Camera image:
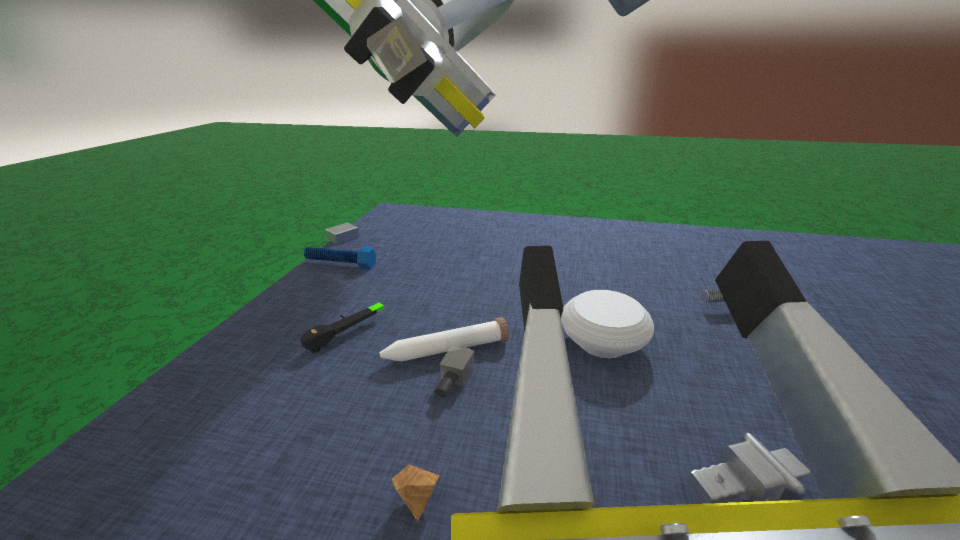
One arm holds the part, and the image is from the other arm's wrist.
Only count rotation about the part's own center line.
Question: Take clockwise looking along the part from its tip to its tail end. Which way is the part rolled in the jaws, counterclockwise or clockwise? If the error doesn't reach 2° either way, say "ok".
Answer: clockwise
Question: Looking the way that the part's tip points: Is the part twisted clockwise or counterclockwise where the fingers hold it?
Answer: counterclockwise
